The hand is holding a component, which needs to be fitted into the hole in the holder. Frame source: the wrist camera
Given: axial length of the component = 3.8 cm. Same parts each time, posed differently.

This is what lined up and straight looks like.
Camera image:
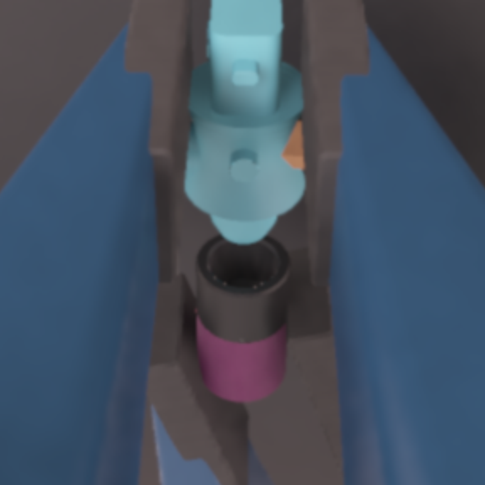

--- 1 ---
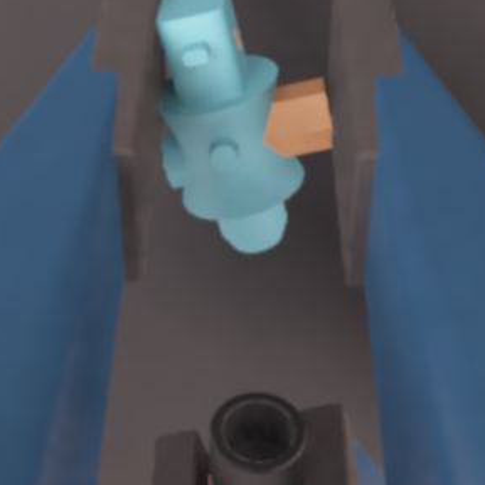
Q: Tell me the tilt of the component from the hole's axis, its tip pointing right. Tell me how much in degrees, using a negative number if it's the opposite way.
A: 15
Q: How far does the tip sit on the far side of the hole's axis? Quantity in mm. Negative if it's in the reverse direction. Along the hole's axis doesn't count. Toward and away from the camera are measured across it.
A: 11
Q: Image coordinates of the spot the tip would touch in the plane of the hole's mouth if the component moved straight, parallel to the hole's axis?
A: (255, 373)

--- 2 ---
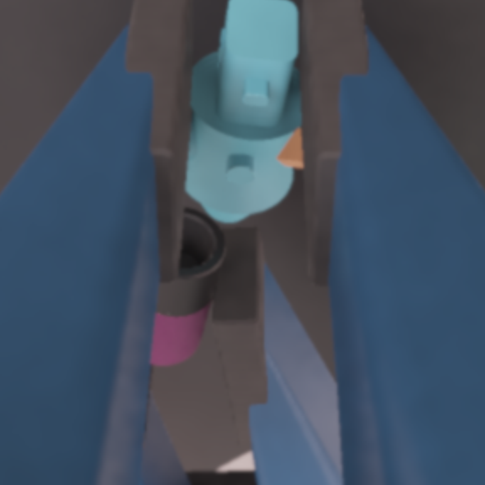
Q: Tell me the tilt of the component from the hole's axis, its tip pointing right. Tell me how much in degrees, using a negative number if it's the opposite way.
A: 3
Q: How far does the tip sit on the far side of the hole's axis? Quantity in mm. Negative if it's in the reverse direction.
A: 3
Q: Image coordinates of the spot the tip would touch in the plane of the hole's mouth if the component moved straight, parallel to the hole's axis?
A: (217, 236)

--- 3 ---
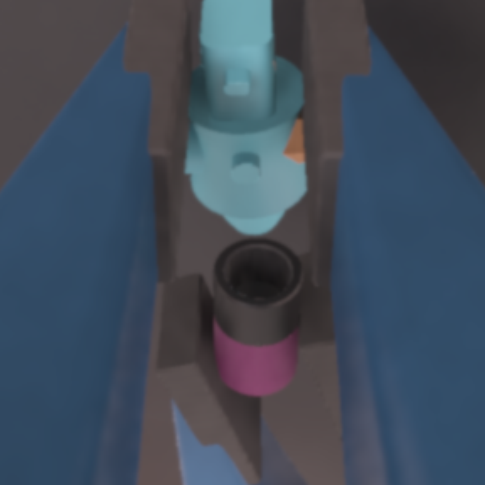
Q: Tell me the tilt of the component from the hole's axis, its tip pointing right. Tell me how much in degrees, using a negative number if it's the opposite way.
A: 4
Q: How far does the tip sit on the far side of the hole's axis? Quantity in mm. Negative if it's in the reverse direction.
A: -2
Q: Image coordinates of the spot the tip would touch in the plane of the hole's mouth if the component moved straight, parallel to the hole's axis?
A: (253, 278)
